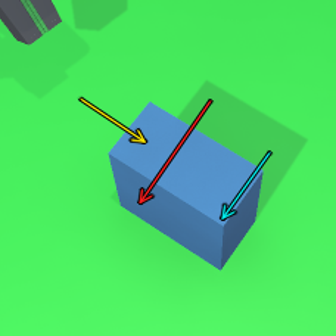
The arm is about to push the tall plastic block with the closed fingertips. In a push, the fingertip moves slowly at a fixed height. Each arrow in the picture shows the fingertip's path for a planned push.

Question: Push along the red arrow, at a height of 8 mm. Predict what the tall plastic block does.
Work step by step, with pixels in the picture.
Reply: The push goes from (210, 101) to (140, 202).
In the picture, it goes mostly down.
The center of mass is at (186, 189). Projected to the push's height, it's at (187, 207).
The push's line passes left of the center of mass.
Pushing down, left of the center of mass, turns it counterclockwise.
Answer: It slides, and turns counterclockwise by about 50° (seen from above).
